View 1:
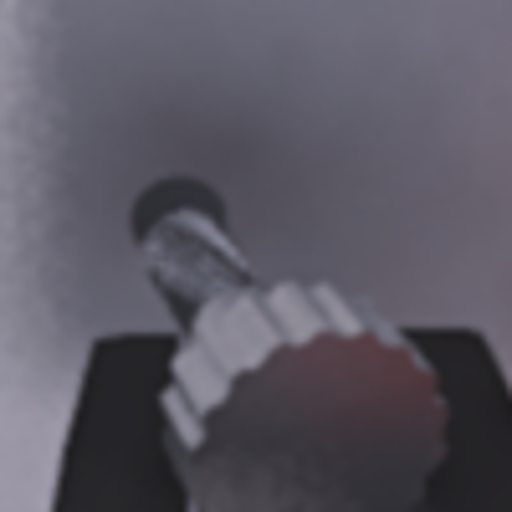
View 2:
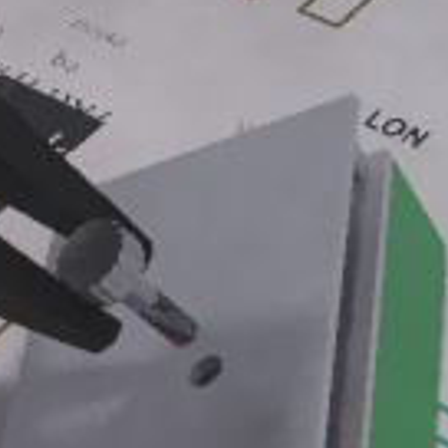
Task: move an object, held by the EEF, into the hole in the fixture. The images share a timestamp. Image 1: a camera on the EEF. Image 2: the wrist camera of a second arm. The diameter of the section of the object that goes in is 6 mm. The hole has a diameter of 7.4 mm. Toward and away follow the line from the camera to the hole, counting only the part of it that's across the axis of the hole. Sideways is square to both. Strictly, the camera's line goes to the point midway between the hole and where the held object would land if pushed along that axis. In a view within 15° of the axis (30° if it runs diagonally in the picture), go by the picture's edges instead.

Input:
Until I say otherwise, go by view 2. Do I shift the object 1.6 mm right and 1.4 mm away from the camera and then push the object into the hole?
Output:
Not yet. That move goes the wrong way. Swing the object's rear end 9° right and 8° away from the camera, pivoting on its tip. Move the object 1.6 mm left and 1.4 mm away from the camera. Then slide it straight in.
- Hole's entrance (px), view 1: (179, 223)
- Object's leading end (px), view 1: (184, 250)
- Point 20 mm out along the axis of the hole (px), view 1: (196, 340)
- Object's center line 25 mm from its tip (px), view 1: (304, 427)
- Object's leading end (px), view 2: (186, 333)
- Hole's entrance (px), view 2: (205, 371)
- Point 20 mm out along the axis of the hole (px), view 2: (147, 300)
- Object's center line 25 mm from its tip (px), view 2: (100, 263)
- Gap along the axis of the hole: 10.2 mm
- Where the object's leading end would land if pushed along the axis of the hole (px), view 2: (214, 369)
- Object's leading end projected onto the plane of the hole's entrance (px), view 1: (176, 198)
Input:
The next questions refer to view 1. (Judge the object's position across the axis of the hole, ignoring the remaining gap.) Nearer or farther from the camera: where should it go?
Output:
farther
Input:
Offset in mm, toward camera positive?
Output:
2.1 mm
